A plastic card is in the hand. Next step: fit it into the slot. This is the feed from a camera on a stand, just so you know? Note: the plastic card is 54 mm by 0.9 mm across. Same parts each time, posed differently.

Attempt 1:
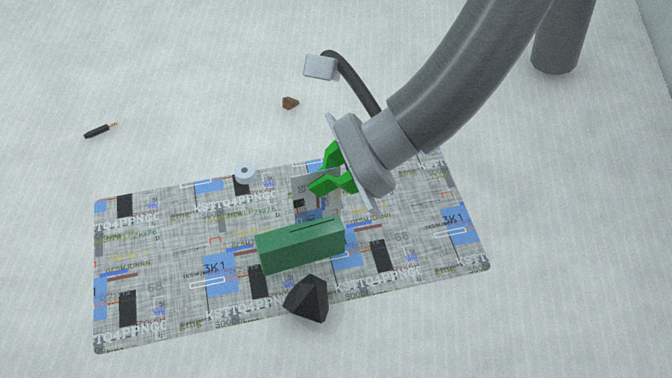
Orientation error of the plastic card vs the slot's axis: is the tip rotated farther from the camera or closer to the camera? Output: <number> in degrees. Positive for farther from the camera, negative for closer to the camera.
-1.3
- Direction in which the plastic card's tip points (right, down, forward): [0.01, 0.61, 0.79]

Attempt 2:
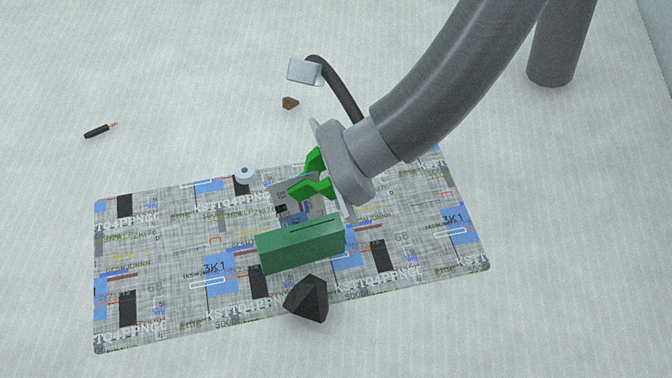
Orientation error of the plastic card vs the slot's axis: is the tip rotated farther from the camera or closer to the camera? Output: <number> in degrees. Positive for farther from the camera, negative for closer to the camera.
+1.1
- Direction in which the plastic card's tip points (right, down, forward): [0.10, 0.56, 0.82]

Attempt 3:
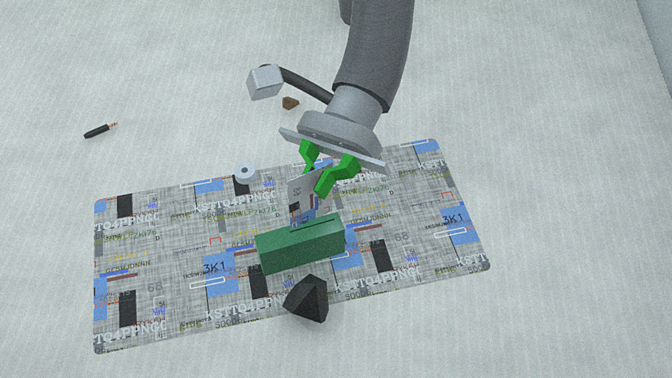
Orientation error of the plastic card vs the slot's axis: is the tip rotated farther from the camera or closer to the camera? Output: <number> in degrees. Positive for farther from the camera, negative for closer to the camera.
-1.9
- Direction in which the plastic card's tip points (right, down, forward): [-0.01, 0.62, 0.79]

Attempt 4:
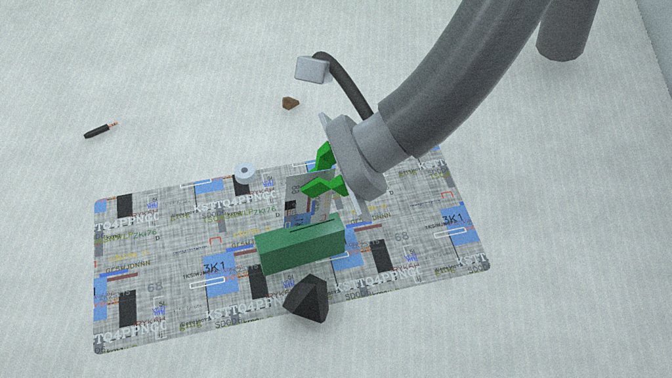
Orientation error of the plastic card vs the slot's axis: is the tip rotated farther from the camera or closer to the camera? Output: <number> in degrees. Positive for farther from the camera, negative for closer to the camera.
-6.3
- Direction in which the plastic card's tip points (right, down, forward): [-0.10, 0.68, 0.73]

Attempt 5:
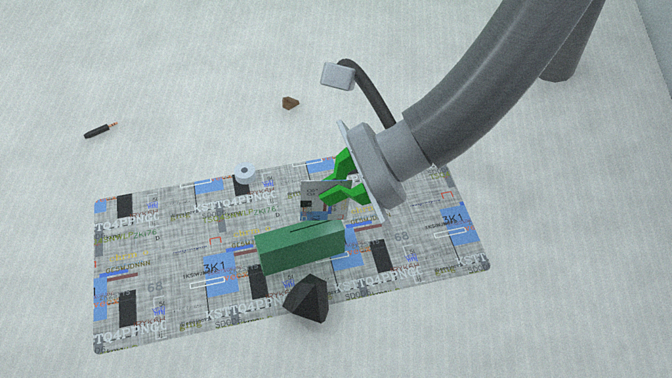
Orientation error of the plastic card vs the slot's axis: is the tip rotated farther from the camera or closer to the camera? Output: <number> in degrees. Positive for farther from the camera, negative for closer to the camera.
+4.7
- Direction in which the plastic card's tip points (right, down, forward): [-0.06, 0.52, 0.85]

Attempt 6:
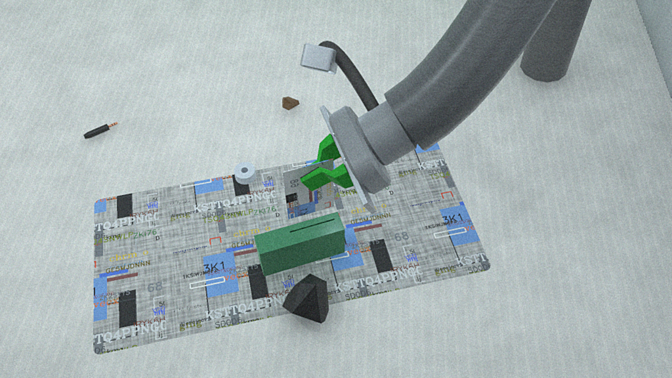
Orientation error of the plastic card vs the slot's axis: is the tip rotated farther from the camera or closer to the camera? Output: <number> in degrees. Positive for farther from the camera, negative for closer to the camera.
0.0
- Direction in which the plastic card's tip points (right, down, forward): [0.01, 0.59, 0.81]

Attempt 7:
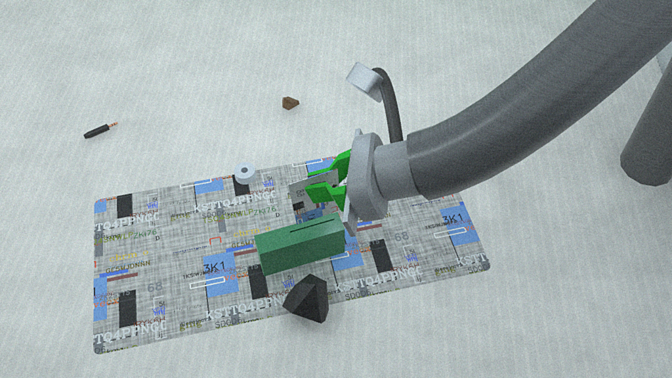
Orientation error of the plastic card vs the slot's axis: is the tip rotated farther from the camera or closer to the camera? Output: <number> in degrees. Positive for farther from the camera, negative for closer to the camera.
+4.1
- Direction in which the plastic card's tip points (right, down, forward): [0.05, 0.53, 0.85]

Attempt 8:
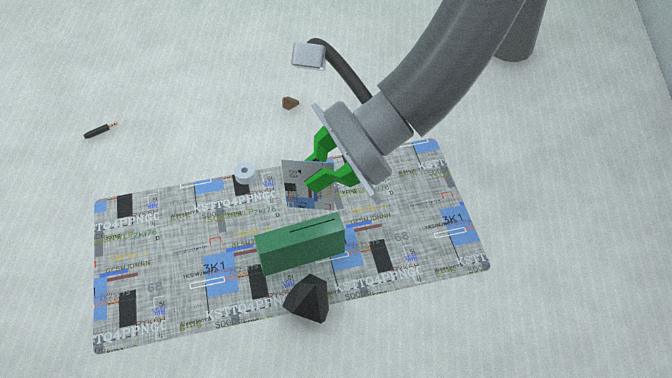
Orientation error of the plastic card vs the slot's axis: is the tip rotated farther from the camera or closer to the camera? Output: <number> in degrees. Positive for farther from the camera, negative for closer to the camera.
0.0
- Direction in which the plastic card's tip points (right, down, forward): [0.01, 0.59, 0.81]
